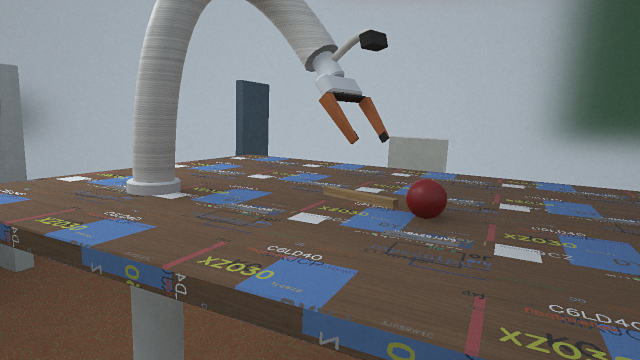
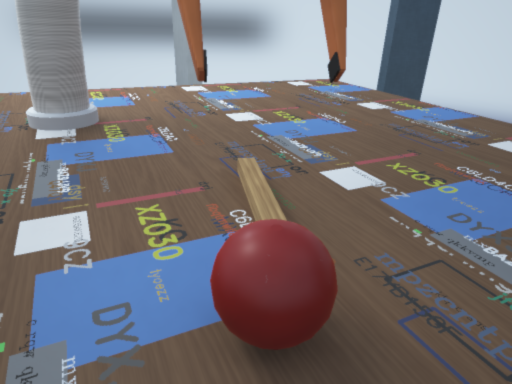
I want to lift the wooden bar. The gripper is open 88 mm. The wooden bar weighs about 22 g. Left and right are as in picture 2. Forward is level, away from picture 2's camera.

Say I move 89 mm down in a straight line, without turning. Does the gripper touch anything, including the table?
No
